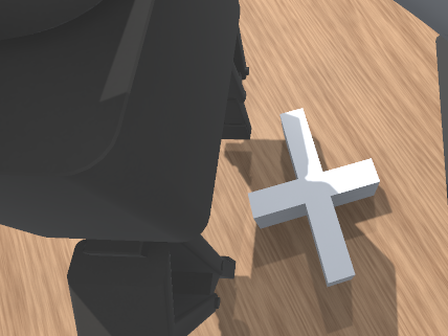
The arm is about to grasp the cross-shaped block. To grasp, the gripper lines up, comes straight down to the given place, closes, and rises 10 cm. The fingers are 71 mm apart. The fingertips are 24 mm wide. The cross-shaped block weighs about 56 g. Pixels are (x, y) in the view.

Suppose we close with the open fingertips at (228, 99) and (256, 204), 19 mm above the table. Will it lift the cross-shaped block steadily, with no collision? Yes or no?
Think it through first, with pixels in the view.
Way in: a finger hits the cross-shaped block at (249, 202).
Answer: No
